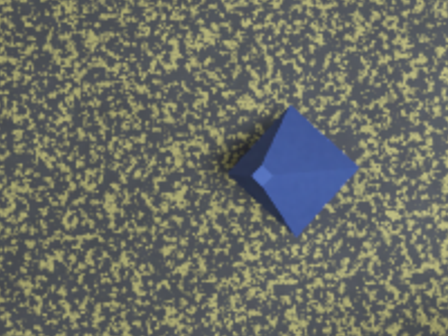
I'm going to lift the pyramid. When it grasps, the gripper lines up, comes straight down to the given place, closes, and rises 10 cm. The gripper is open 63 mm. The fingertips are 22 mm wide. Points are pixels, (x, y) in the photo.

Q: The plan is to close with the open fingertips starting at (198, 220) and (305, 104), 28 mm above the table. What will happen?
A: It's held firmly, and lifts cleanly.
